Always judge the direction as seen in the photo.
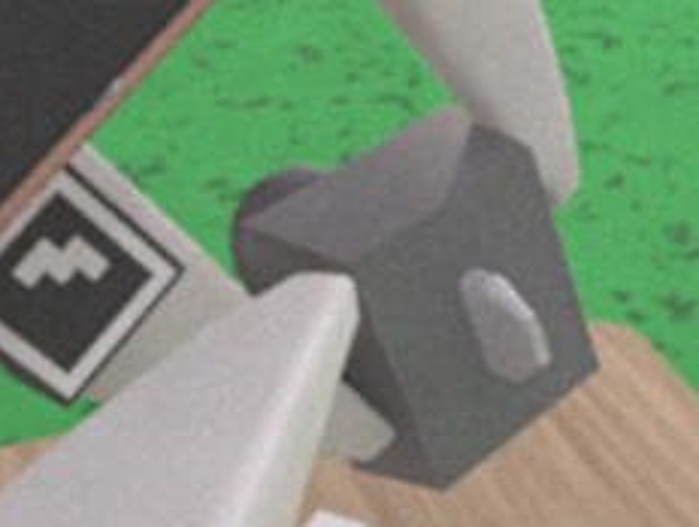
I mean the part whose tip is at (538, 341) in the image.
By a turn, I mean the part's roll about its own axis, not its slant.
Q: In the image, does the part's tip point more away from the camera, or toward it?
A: Toward

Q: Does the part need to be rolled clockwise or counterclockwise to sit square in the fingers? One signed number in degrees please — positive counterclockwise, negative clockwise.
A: 19.6
